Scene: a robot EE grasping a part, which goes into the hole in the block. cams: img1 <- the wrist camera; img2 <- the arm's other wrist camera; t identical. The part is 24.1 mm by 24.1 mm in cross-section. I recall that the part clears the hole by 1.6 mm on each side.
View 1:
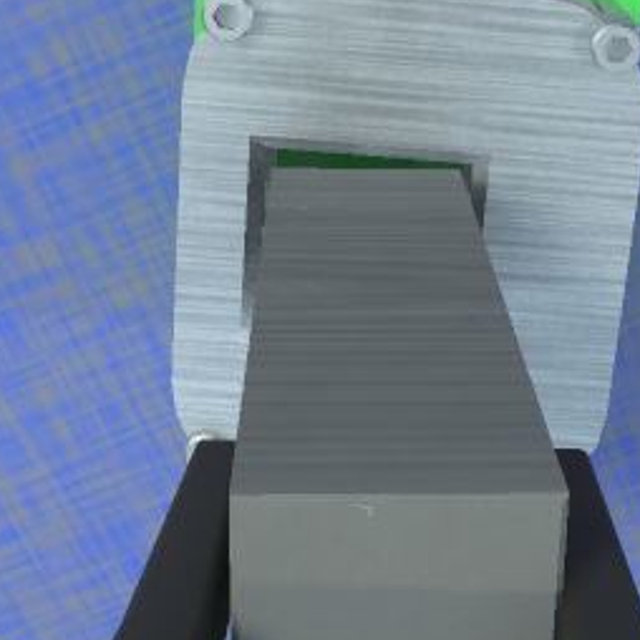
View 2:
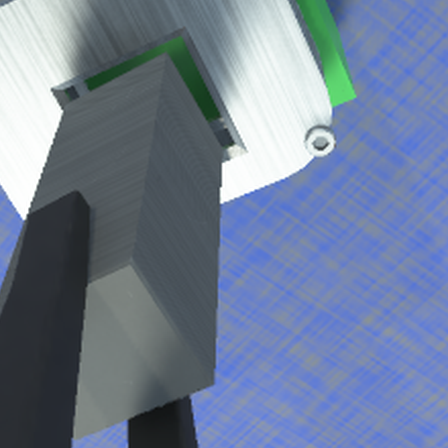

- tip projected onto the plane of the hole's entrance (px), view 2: [144, 121]
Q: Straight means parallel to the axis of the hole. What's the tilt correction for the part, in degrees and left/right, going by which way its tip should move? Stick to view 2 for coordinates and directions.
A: 2° left
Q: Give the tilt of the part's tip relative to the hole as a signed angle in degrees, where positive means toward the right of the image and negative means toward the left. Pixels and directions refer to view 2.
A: +2°
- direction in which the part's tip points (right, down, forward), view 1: [-0.05, -0.30, 0.95]
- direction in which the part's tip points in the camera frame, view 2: [0.10, -0.51, 0.85]
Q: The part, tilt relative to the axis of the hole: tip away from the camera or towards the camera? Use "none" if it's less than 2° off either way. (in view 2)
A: away
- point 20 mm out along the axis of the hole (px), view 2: [145, 166]
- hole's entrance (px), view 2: [150, 121]
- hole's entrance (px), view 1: [361, 257]
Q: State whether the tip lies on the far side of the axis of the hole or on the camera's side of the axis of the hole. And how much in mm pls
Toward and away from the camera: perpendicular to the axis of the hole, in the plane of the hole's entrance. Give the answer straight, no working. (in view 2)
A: 0 mm
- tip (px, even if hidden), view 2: [144, 125]
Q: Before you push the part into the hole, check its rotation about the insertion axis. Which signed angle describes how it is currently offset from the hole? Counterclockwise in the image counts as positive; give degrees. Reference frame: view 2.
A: +3°
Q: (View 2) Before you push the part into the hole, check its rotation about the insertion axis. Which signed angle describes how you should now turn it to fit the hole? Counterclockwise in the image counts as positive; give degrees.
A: -3°
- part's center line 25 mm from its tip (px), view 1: [370, 330]
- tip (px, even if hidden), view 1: [364, 255]
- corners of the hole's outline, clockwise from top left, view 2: [62, 92], [180, 38], [236, 148], [122, 195]
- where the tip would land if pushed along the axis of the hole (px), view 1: [365, 250]
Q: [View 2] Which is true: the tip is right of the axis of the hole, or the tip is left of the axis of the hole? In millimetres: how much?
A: 1 mm left
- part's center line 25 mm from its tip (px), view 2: [134, 178]
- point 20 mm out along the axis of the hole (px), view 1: [356, 315]
